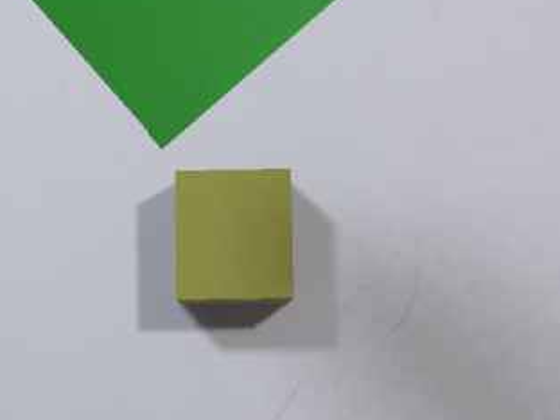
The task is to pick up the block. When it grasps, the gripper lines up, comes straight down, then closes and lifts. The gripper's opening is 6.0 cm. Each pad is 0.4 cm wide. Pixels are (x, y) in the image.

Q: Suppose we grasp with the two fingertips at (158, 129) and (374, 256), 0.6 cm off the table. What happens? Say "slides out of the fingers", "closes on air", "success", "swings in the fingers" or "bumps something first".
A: slides out of the fingers
